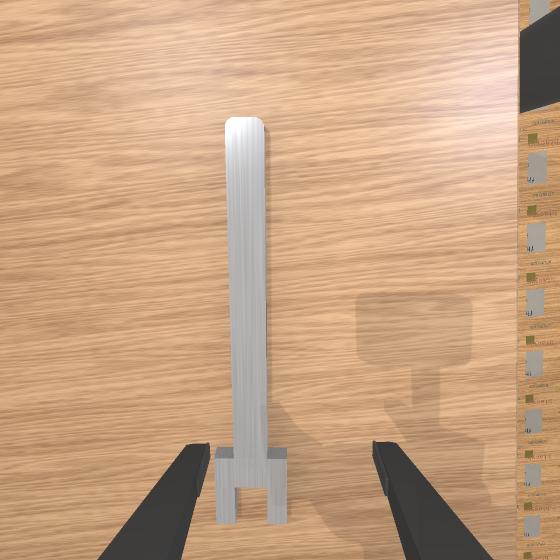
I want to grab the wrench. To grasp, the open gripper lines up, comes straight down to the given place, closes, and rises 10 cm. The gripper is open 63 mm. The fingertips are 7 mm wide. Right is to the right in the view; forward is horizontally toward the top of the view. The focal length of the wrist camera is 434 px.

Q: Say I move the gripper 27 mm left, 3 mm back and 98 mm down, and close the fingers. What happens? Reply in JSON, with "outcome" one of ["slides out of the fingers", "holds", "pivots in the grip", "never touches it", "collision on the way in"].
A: {"outcome": "holds"}

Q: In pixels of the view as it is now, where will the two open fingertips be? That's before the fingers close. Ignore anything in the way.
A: (194, 357) and (296, 356)

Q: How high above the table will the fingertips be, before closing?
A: 8 mm

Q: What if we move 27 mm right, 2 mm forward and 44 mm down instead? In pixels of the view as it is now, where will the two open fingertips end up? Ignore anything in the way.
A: (281, 393) and (411, 392)

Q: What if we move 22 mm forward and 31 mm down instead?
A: (220, 365) and (361, 363)

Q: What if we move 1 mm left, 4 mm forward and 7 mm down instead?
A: (209, 430) and (365, 429)

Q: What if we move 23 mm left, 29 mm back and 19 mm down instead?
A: (169, 481) and (310, 480)
